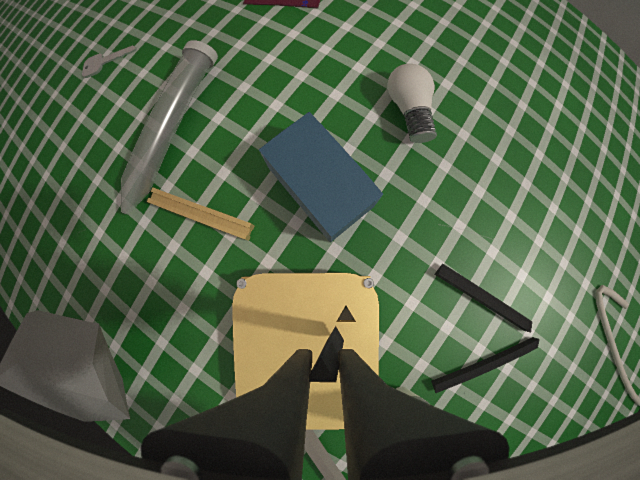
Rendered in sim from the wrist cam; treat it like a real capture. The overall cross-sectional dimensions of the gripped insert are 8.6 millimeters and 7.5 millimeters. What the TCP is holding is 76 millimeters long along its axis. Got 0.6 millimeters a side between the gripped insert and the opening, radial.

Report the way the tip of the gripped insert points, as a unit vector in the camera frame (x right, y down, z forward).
[0.10, 0.14, 0.99]
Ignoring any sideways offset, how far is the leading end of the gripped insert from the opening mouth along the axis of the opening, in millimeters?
Can't tell exactly from nearly end-on: roughly 0 to 15 mm. A side view would help.
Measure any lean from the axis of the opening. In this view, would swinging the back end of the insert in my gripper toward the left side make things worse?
Yes
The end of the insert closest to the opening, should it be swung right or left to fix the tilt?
It should be swung left.
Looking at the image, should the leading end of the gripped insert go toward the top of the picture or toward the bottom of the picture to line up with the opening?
Up
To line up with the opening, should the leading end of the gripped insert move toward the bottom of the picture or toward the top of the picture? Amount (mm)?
Up, 8.8 mm
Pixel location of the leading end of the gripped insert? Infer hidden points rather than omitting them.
(335, 335)
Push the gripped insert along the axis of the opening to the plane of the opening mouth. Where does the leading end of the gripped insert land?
(335, 332)
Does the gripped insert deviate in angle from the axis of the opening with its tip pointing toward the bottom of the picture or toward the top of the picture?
Down
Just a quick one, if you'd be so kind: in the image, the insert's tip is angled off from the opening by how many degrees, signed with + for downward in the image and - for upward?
+2°
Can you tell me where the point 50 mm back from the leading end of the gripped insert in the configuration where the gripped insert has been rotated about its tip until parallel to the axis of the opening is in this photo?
(339, 361)
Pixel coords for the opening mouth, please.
(346, 316)
